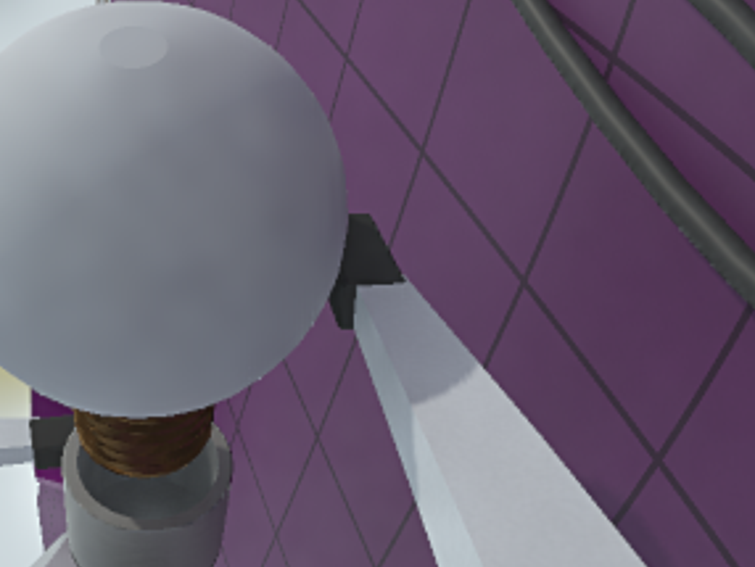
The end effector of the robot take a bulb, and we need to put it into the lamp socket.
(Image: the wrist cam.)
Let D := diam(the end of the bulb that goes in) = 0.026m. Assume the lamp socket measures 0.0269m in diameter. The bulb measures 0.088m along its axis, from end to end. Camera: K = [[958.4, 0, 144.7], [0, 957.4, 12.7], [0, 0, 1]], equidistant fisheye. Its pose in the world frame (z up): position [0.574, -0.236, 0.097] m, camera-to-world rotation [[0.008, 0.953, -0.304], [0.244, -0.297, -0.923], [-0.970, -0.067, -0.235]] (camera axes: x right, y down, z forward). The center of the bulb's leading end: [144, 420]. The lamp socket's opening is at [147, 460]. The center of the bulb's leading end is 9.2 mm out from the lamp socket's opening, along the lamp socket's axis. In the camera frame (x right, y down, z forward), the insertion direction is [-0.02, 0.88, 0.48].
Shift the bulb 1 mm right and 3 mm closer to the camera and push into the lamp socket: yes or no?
No. Tilt the bulb's back end 8° farther from the camera, pivoting on its leading end. Then make that move, and slide it straight in.
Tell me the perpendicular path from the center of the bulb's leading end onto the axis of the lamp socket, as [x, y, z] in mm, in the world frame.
[2.1, 2.1, -0.3]
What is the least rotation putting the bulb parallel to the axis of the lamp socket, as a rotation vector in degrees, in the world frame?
[-1, -3, 7]
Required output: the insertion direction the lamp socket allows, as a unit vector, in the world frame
[0.69, -0.71, -0.15]
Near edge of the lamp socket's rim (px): [146, 519]
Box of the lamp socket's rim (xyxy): [77, 407, 218, 519]
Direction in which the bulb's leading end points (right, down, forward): [0.01, 0.81, 0.59]
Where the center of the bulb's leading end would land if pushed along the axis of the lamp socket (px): [143, 448]
